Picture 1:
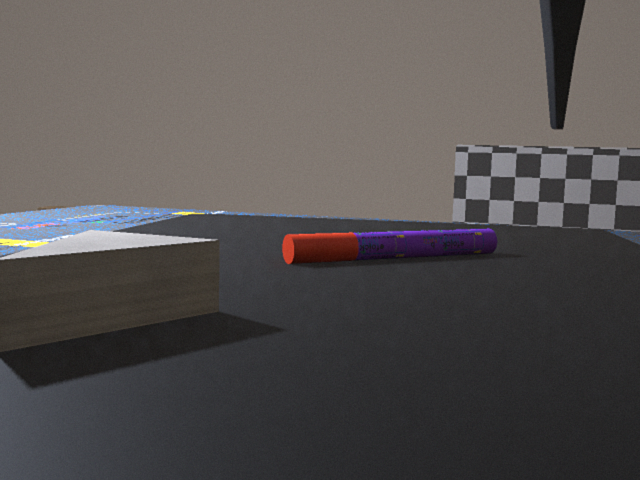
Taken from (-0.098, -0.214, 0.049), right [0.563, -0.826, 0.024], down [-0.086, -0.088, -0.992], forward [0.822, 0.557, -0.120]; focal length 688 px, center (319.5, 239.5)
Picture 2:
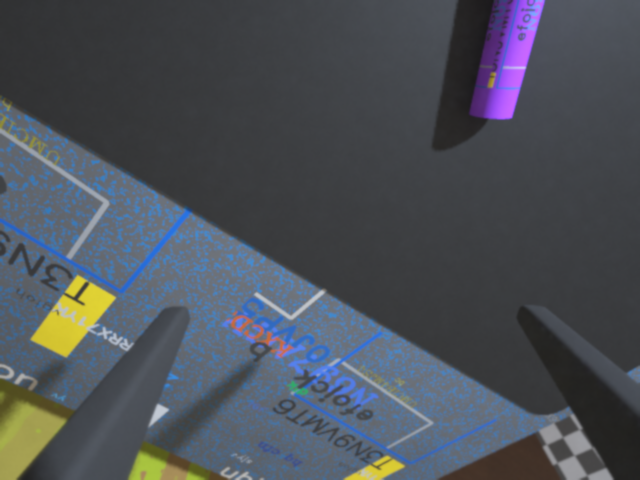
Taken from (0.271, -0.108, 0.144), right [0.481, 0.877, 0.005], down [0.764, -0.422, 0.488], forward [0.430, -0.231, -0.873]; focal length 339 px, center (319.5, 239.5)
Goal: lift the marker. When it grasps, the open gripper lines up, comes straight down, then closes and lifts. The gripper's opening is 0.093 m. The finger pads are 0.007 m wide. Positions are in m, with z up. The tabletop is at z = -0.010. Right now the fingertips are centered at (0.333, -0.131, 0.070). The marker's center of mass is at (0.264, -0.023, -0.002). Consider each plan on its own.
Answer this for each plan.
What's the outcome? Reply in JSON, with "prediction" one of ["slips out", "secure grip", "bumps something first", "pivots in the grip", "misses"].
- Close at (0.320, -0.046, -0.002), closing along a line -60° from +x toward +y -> {"prediction": "slips out"}
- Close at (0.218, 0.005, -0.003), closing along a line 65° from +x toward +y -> {"prediction": "secure grip"}
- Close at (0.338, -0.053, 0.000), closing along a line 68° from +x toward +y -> {"prediction": "misses"}
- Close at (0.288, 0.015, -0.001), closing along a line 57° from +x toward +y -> {"prediction": "bumps something first"}
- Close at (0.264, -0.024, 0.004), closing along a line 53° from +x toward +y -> {"prediction": "slips out"}
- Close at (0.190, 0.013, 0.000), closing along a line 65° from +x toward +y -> {"prediction": "misses"}
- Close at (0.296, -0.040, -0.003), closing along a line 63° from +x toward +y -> {"prediction": "secure grip"}
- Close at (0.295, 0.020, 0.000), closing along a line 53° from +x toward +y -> {"prediction": "bumps something first"}
